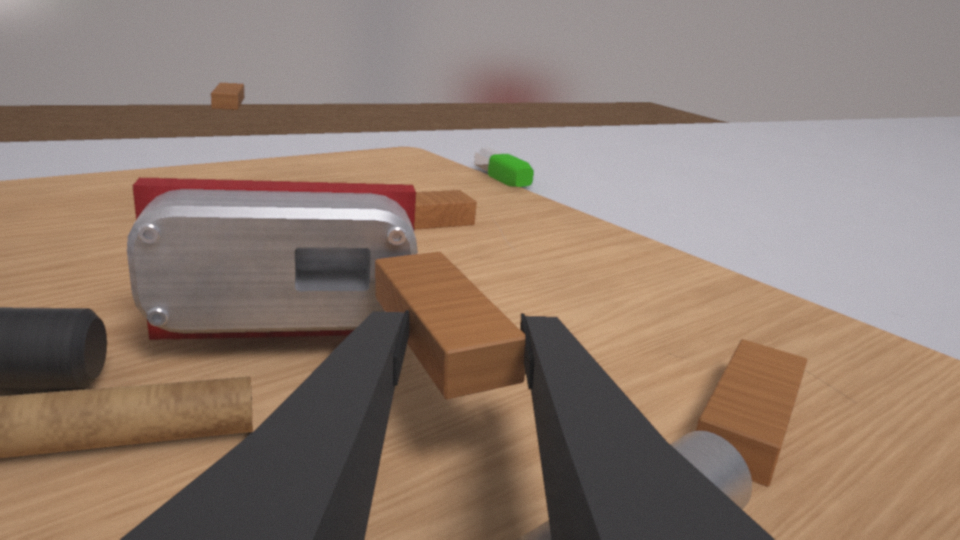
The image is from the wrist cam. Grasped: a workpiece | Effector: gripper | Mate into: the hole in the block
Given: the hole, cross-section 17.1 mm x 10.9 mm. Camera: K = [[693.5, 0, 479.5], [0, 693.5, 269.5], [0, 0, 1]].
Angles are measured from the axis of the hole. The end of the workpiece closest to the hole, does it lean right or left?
It leans left.
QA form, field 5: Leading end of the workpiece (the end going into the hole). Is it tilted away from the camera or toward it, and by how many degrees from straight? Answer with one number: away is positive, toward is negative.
-1.7°
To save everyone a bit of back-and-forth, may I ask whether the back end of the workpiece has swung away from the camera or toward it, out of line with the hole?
Away
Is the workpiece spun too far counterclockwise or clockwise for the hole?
Counterclockwise
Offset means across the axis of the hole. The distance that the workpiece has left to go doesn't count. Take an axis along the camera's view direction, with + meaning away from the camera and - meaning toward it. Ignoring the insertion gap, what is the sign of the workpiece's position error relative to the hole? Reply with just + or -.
+
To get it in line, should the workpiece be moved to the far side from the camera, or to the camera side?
To the camera side, 4 mm.
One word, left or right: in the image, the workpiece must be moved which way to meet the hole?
left
